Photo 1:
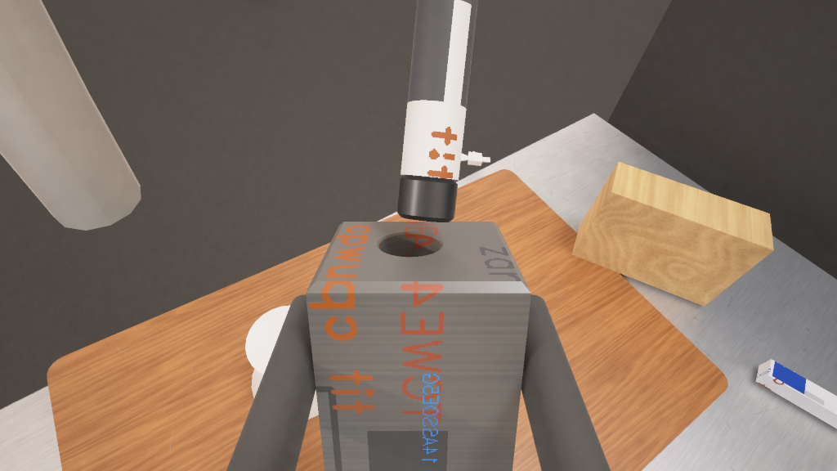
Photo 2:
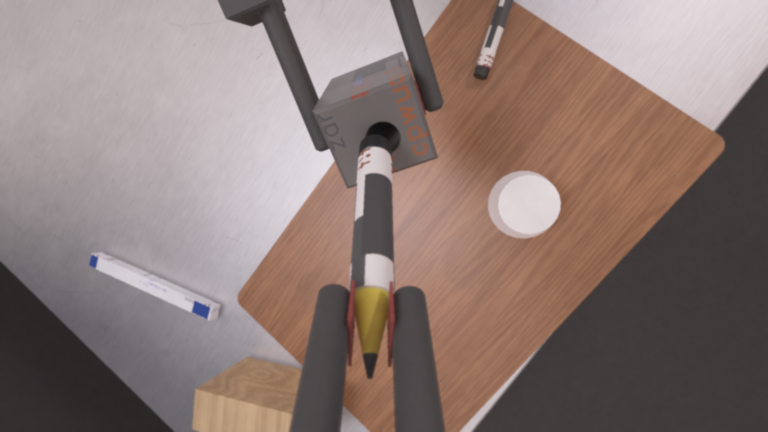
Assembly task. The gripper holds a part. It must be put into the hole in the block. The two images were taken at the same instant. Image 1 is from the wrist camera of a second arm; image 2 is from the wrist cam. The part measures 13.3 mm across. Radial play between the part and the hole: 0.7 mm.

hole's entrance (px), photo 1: [410, 243]
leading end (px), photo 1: [425, 219]
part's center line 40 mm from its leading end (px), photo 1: [443, 39]
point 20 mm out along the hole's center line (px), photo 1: [409, 159]
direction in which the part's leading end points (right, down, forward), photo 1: [-0.10, 0.99, 0.11]
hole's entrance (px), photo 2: [383, 139]
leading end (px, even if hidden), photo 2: [375, 146]
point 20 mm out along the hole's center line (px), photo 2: [383, 155]
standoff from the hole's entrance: 6 mm
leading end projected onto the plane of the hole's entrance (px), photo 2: [375, 142]
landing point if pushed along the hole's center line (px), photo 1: [425, 243]
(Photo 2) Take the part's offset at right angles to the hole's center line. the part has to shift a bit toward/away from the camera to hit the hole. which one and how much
toward, 1 mm
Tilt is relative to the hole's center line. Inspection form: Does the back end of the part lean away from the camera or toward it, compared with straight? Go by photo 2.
The back end leans 16° away from the camera.
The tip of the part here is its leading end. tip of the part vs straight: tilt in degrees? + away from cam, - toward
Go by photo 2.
-16°
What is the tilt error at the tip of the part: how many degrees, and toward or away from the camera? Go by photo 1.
15° toward the camera
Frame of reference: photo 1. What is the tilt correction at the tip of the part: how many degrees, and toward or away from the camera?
15° away from the camera
